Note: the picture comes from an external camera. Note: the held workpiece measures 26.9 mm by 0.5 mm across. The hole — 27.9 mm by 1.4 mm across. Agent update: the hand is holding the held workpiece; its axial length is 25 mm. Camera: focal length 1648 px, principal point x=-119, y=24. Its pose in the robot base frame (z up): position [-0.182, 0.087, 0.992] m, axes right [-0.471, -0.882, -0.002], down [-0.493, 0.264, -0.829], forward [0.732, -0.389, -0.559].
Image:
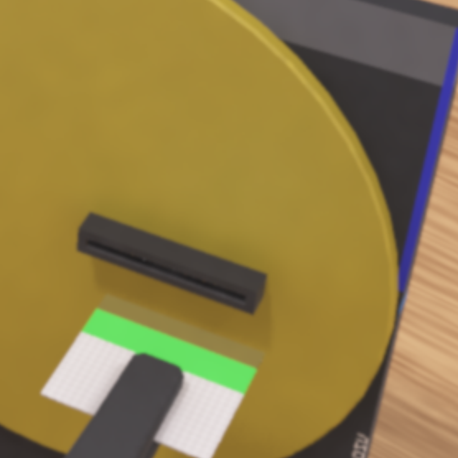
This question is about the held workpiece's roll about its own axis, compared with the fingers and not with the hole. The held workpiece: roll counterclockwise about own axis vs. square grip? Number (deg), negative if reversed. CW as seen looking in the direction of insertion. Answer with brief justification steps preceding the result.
Across its leading end, its midline runs from x=110, y=296 to x=260, y=352
Square in the fingers, that would run from x=110, y=296 to x=260, y=352
So it's rolled about 0°
So: 0
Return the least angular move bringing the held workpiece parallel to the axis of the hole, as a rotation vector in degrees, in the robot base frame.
[0, 0, 0]
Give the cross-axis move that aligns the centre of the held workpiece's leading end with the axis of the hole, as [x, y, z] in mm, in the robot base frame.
[6.2, 3.9, 0.2]
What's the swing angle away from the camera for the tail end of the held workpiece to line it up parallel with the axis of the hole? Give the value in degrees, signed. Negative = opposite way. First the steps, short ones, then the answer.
If it were straight, the held workpiece would be seen about 46° from end-on
It's seen about 46° from end-on
Its tail end leans 46 - 46 = 0°
So: 0
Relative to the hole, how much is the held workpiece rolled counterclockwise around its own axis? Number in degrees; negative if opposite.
0
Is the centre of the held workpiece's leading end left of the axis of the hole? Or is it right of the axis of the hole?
right
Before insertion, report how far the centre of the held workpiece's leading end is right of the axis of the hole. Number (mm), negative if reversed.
7.1
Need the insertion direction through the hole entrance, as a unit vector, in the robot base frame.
[0.53, -0.85, 0.00]
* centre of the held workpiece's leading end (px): x=184, y=323
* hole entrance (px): x=164, y=271
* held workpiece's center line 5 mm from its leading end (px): x=172, y=343
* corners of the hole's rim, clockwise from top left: x=87, y=240, x=244, y=296, x=243, y=303, x=86, y=246
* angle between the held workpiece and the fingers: 0 degrees
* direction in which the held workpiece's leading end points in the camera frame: [0.50, -0.49, 0.72]
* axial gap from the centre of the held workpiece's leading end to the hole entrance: 9.8 mm
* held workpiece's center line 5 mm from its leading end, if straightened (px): x=172, y=343
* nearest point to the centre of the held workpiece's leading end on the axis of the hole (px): x=141, y=306
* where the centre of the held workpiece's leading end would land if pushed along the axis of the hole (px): x=205, y=287
